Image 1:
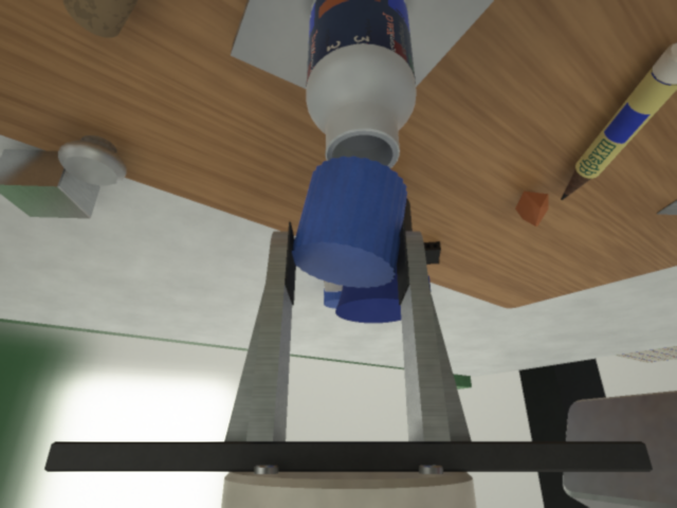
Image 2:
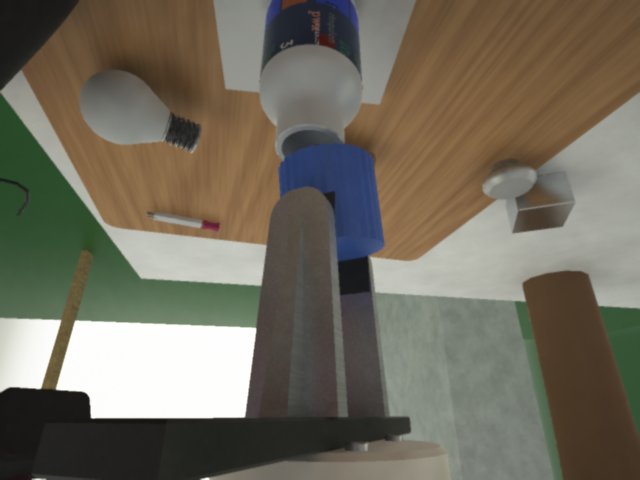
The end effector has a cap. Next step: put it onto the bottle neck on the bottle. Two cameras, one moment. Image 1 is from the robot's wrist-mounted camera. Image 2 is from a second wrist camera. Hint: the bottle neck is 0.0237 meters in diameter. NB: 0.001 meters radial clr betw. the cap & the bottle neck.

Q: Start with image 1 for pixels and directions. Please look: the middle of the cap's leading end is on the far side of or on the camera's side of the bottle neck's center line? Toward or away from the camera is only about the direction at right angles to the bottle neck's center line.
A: far side
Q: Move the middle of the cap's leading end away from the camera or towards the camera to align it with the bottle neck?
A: towards
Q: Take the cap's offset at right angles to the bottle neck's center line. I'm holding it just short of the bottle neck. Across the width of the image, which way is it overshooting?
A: To the left.
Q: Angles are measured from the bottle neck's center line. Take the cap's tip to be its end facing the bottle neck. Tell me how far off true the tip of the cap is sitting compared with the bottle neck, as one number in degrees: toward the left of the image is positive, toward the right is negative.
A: -11°
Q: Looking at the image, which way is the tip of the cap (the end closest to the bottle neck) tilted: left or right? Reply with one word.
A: right
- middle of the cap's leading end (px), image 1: x=358, y=188
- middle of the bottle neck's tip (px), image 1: x=362, y=156
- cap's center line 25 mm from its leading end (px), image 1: x=344, y=257
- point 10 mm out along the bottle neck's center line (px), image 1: x=363, y=182
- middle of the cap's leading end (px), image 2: x=326, y=168
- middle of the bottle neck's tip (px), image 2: x=310, y=149
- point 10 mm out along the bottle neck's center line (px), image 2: x=309, y=174
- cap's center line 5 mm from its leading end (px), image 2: x=327, y=182
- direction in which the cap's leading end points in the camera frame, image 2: [-0.09, -0.96, 0.25]
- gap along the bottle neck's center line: 8.4 mm
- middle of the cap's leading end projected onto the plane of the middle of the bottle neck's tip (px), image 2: x=325, y=147
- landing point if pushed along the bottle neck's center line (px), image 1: x=358, y=167
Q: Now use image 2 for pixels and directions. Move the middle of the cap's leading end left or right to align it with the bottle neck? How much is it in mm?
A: left, 5.4 mm
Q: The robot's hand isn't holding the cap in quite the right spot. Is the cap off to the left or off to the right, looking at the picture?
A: It's off to the right.
